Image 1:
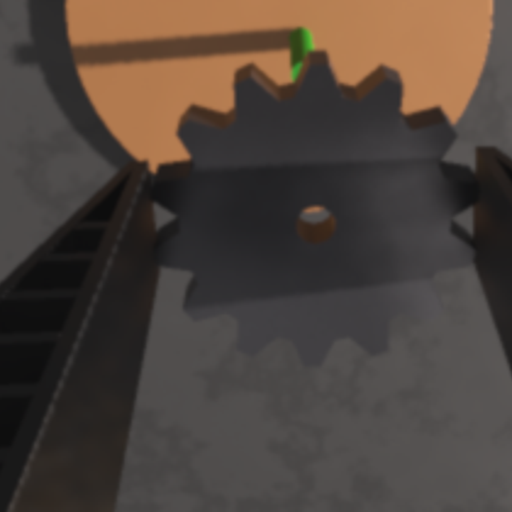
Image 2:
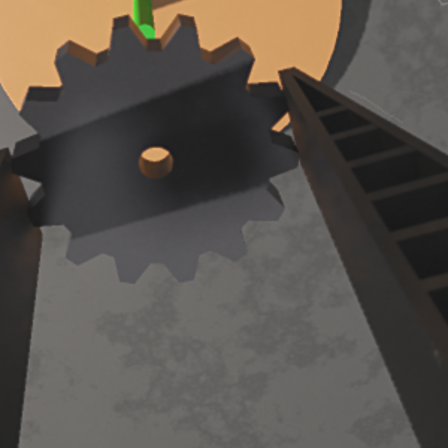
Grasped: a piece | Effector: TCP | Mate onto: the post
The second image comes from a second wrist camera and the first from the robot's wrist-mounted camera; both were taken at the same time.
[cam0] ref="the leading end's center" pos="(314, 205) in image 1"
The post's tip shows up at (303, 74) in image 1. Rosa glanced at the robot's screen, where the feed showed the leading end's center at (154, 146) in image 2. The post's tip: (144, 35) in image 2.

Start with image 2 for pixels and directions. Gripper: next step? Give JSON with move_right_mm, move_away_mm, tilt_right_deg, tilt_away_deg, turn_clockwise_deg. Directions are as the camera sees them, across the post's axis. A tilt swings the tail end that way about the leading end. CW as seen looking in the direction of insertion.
{"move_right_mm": -0.1, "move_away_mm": 0.0, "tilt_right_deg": 0, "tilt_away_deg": 0, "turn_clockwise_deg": 0}
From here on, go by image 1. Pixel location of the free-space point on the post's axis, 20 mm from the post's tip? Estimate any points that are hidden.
(306, 104)
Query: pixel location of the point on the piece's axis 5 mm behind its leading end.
(315, 219)
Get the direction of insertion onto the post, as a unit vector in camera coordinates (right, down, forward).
[-0.04, -0.40, 0.92]
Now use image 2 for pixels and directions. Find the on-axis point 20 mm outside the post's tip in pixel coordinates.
(146, 60)
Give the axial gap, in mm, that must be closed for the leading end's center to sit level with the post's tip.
67.3 mm
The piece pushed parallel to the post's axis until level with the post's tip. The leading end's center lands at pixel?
(145, 35)
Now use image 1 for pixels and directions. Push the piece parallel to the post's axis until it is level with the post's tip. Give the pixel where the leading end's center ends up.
(303, 74)
